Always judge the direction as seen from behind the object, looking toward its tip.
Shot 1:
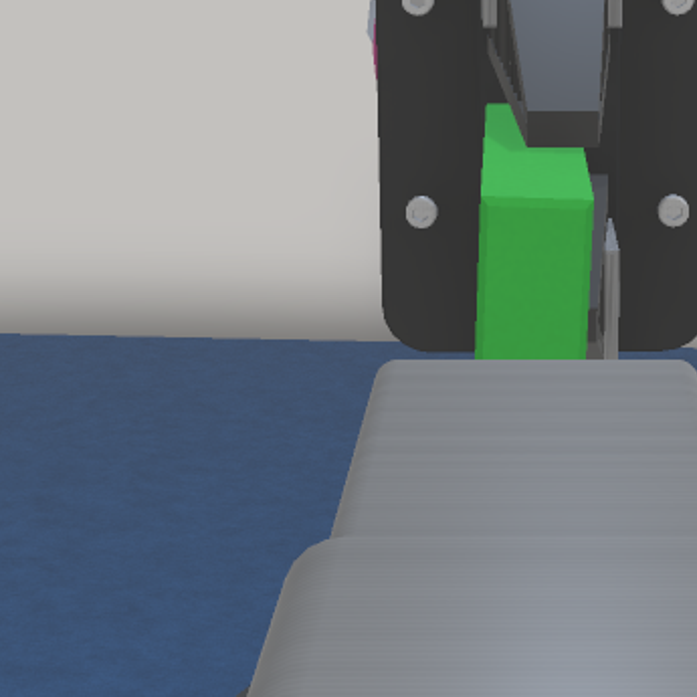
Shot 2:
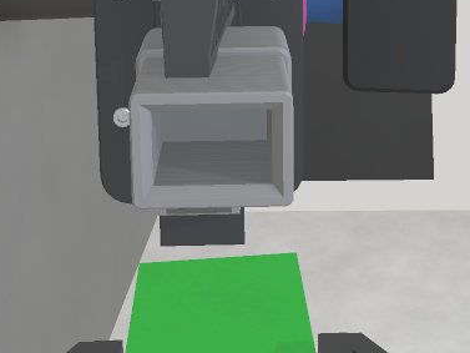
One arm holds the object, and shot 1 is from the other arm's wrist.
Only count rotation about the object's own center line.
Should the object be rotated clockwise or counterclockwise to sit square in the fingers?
Clockwise
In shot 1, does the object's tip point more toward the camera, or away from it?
Toward
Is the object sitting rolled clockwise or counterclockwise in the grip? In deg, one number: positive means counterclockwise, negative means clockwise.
2
